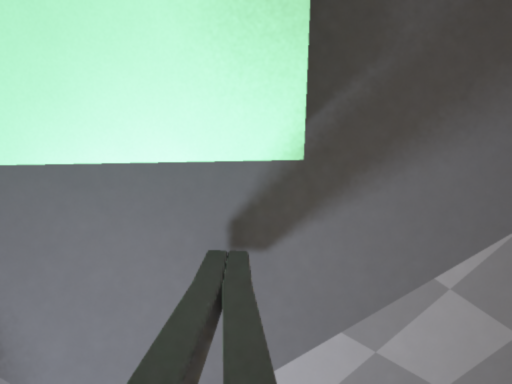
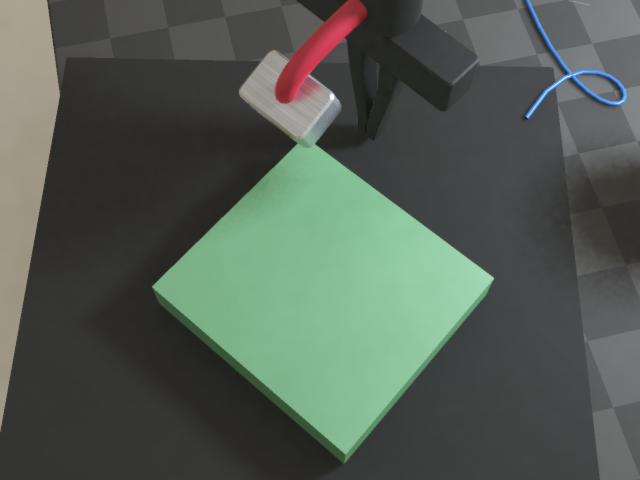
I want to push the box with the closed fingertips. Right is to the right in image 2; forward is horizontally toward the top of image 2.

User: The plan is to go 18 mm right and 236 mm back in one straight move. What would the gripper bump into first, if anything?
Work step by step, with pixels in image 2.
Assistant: Path of the gripper's tip: [371, 129] to [410, 451]
Height above the table: 9 mm to 9 mm
After 57 mm, a finger hits the box at [385, 196].
Answer: The box
